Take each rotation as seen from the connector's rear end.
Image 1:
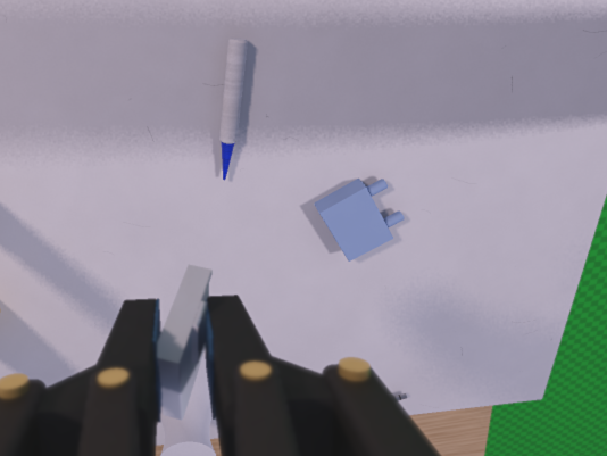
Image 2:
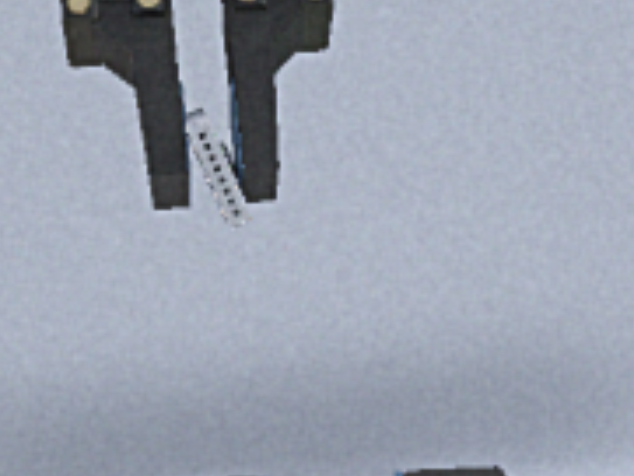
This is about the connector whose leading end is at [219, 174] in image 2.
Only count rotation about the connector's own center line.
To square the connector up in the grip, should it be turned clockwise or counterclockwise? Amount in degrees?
Counterclockwise, 19°
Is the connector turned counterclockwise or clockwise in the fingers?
Clockwise
